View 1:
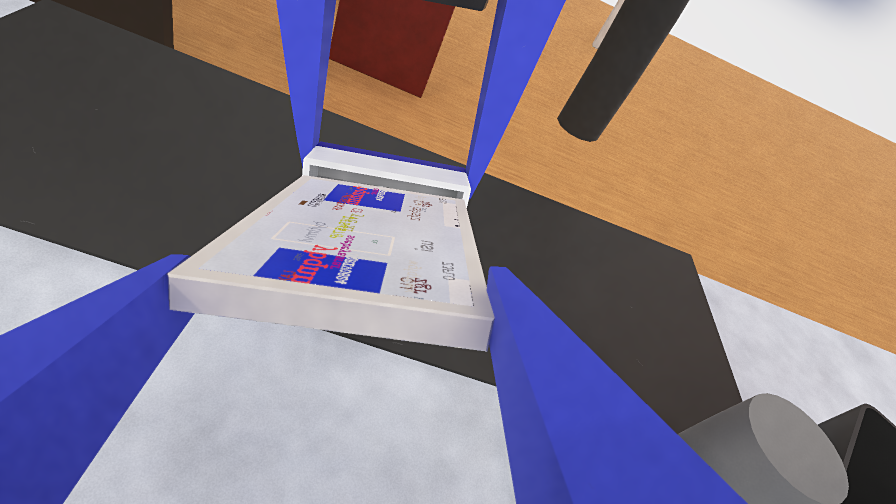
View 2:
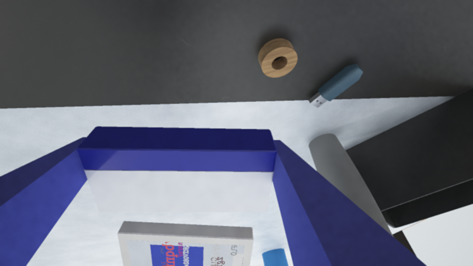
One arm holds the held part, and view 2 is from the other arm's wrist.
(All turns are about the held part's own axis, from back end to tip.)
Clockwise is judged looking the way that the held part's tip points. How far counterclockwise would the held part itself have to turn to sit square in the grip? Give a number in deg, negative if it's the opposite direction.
6
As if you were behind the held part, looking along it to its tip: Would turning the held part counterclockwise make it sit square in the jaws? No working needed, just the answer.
Yes
